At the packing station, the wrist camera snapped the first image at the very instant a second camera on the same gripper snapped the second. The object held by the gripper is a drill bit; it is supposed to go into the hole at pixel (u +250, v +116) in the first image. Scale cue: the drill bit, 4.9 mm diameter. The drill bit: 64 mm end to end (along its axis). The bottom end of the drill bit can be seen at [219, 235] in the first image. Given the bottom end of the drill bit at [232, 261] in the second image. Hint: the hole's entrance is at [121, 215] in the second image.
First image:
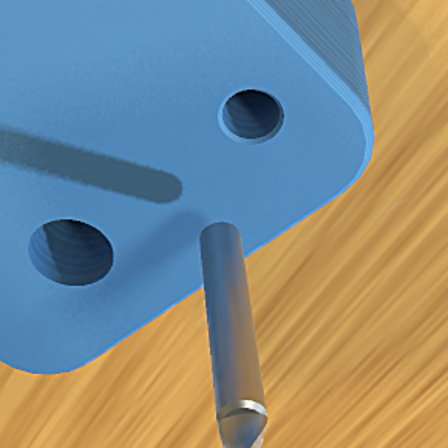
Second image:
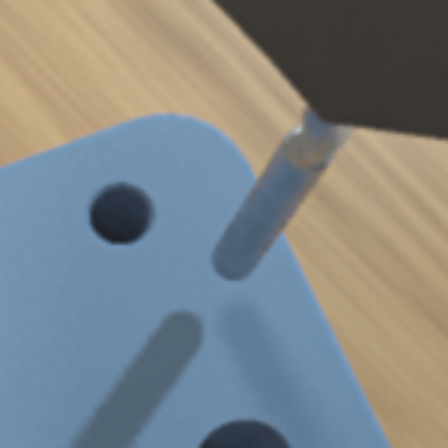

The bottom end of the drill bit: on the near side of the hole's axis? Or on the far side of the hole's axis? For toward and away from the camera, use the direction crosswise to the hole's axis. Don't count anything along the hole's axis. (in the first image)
Far side
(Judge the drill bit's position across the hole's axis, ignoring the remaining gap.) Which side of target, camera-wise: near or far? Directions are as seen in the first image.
Far.
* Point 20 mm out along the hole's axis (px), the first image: [248, 224]
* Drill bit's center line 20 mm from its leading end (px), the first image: [234, 357]
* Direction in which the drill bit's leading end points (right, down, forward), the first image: [-0.03, -0.63, 0.77]
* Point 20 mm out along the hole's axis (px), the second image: [151, 154]
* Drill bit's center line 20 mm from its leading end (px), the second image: [284, 184]
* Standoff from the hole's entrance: 6.5 mm
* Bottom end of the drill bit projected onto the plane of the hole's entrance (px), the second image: [220, 276]
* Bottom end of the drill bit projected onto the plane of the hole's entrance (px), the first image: [221, 202]
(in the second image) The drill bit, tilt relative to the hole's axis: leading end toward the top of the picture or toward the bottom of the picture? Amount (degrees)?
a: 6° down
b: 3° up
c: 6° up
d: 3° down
a
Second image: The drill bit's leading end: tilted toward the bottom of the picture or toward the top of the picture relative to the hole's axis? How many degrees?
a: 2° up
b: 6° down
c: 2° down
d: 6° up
b
